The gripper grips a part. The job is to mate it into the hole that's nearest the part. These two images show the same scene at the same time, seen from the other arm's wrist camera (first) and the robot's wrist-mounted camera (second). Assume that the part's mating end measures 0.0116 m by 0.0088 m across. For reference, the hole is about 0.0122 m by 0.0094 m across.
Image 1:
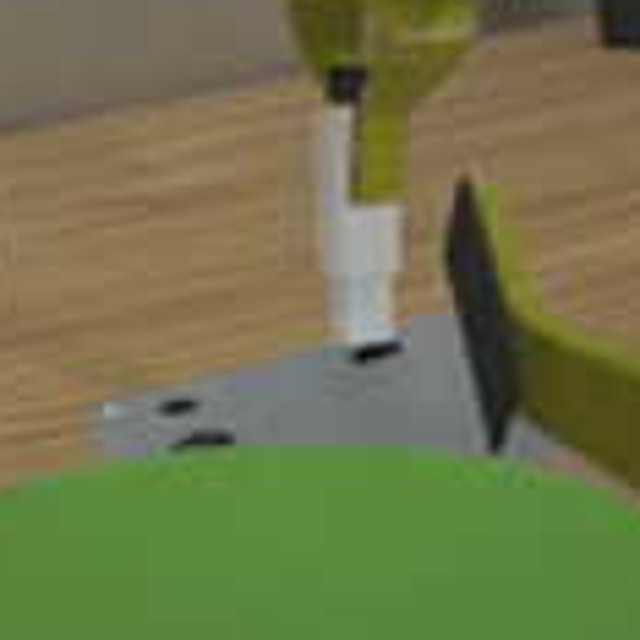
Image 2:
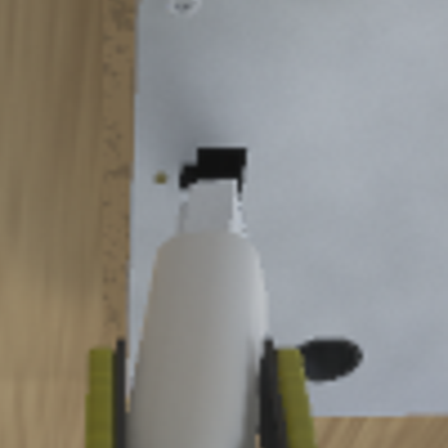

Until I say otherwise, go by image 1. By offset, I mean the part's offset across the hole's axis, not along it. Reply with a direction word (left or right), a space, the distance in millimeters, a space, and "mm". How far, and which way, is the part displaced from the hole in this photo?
left 2.5 mm

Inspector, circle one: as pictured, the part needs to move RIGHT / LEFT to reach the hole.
Right

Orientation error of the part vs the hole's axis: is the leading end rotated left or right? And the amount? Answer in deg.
Left, 6.5 degrees

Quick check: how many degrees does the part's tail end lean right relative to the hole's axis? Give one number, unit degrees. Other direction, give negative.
+6.5

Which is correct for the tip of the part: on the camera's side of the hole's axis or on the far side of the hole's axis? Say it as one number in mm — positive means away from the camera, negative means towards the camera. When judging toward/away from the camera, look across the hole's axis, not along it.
-0.9

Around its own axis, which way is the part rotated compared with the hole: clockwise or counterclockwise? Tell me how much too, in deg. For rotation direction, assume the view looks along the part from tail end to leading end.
Counterclockwise, 14.7 degrees

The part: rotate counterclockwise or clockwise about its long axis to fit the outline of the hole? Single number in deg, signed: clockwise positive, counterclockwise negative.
+14.7

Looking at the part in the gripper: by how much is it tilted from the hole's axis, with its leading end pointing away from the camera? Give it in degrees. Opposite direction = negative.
-10.9

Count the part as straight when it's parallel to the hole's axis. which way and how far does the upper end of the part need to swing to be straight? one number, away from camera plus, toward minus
-10.9°
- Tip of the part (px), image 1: (362, 339)
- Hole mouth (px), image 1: (375, 353)
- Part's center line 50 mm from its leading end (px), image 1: (354, 121)
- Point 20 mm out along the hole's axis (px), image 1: (363, 273)
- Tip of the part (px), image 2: (220, 211)
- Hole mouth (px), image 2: (219, 178)
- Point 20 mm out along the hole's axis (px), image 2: (228, 284)
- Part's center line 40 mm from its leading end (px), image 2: (195, 417)
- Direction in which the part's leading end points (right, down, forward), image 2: [0.13, -0.65, 0.75]
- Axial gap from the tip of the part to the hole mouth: 4.3 mm
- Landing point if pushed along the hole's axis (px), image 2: (218, 190)
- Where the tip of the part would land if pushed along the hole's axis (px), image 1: (364, 356)

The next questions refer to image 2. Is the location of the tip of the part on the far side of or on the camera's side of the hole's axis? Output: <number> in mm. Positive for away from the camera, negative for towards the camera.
+2.7

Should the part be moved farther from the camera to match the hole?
No
